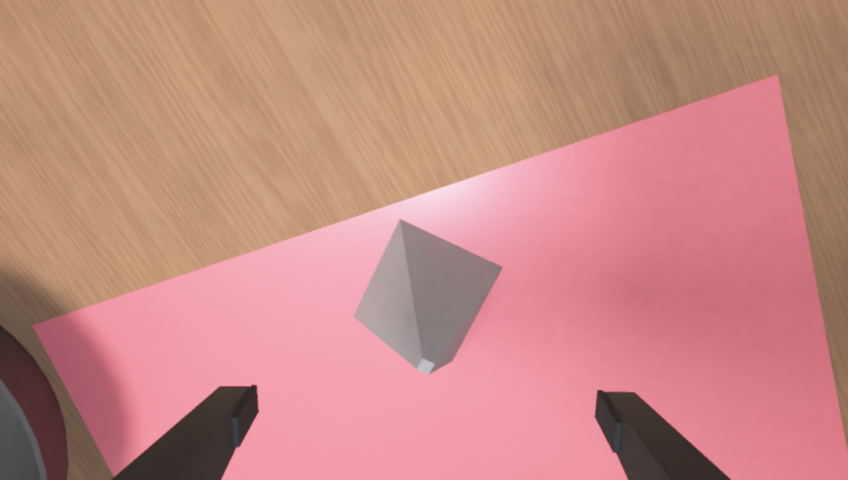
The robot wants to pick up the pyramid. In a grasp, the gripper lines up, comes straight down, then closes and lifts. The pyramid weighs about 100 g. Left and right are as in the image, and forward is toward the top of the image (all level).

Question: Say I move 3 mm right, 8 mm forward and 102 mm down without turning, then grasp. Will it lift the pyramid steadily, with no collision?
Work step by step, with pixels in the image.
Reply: Open fingertips: (336, 253) and (533, 255)
Their height above the table: 61 mm
Way in: clear.
Between the pads: nothing. They close 20 mm to the side of it.
Answer: No
